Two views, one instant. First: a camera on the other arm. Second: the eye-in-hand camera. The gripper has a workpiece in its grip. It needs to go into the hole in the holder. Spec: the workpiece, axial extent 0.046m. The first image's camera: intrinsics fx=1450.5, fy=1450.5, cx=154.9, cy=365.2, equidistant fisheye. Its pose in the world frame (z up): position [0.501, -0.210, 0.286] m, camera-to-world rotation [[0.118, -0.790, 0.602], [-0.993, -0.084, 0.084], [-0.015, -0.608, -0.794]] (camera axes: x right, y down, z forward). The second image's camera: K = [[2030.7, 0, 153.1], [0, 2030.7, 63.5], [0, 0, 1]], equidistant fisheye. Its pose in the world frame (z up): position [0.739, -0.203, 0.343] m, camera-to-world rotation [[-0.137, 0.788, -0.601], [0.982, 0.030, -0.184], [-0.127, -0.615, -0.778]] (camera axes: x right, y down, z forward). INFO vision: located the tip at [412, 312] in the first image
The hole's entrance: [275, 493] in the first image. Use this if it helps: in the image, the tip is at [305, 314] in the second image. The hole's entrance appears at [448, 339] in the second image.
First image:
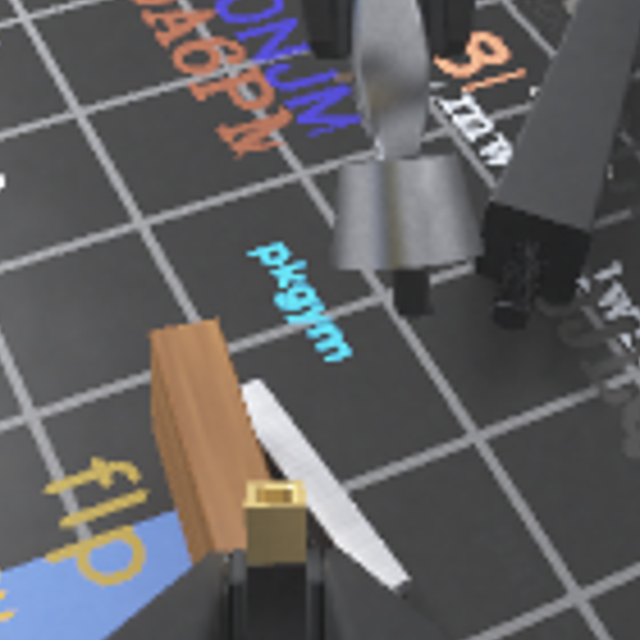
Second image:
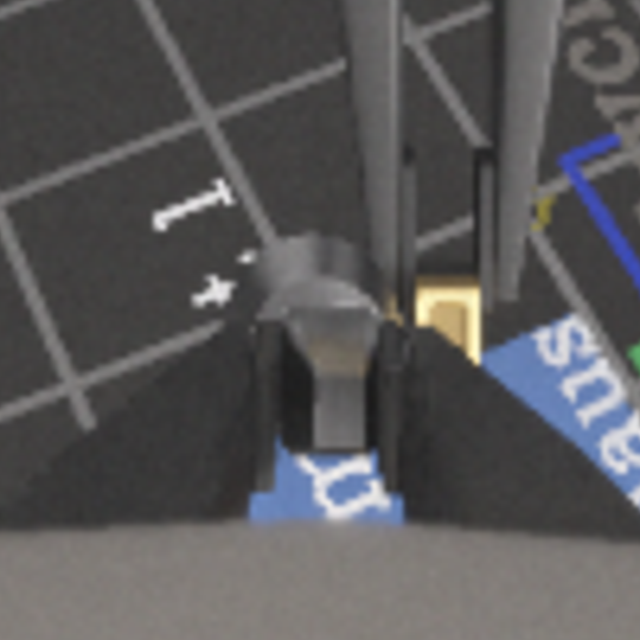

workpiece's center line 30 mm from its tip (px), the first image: [389, 78]
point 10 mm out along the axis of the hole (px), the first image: [275, 422]
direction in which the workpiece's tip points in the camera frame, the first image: [0.11, 0.98, 0.17]
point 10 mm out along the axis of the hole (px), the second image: [453, 356]
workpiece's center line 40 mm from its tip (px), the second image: [335, 398]
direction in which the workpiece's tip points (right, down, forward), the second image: [0.00, -0.08, 1.00]
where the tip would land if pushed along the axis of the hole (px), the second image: [308, 275]
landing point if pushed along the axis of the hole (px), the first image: [411, 508]

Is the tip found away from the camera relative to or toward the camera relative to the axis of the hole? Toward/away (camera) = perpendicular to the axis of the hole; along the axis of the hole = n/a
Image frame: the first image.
toward

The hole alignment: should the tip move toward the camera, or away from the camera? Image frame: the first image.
away

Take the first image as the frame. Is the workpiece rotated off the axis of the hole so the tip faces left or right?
right

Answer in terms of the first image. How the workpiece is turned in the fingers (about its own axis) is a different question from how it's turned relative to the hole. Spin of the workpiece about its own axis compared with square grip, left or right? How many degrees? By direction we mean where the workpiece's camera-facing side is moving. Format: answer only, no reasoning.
0°

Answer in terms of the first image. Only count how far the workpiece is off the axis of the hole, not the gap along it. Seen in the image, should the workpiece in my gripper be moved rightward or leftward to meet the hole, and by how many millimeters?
Leftward, 18.3 mm

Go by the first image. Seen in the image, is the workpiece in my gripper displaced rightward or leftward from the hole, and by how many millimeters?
Rightward, 18.3 mm

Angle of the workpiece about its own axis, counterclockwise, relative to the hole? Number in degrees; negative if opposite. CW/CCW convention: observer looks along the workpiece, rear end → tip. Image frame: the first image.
0

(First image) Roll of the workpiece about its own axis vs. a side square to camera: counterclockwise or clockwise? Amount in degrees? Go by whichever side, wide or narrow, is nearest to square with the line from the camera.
Can't tell exactly from this view: somewhere between 7° clockwise and 25° counterclockwise. A closer look or another angle would help.

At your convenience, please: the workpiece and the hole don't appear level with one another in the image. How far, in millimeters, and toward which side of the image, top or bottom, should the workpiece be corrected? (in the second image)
Toward the bottom, 8.3 mm

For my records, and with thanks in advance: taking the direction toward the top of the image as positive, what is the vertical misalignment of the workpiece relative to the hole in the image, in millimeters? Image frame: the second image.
+8.3 mm
